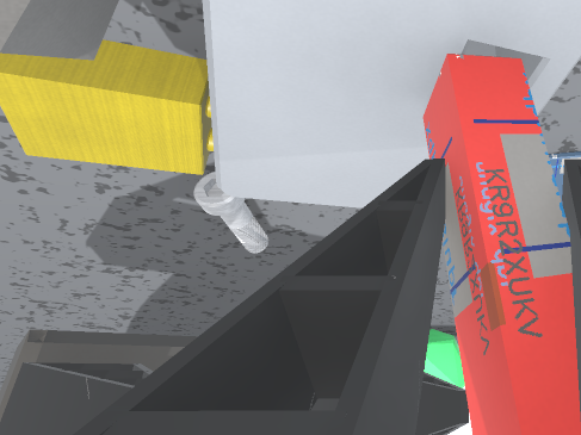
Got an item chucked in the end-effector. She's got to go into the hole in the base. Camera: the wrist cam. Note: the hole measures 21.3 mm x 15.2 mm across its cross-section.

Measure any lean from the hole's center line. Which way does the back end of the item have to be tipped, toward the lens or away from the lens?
Toward the lens

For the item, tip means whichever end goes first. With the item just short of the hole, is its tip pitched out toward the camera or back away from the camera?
Out toward the camera

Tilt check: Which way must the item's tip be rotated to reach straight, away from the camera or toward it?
The tip must be rotated 5° away from the camera.

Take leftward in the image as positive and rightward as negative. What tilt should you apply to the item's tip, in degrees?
-7°

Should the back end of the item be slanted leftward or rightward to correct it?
It should be slanted leftward.

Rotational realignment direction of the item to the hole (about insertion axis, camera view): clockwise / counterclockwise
clockwise

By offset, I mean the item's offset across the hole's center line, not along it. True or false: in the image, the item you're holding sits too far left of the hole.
True

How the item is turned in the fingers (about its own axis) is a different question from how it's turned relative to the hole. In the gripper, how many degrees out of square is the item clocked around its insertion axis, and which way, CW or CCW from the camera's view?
21° CW

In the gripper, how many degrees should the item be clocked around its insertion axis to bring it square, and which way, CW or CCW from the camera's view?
21° CCW

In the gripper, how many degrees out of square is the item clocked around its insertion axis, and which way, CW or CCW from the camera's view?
21° CW

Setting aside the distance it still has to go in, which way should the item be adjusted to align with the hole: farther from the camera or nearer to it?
Farther

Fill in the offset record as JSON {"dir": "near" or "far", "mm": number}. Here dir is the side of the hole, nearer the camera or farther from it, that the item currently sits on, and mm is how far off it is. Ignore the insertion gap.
{"dir": "near", "mm": 3.0}

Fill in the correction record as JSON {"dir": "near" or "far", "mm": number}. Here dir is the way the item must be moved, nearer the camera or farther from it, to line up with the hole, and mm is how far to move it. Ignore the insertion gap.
{"dir": "far", "mm": 3.0}
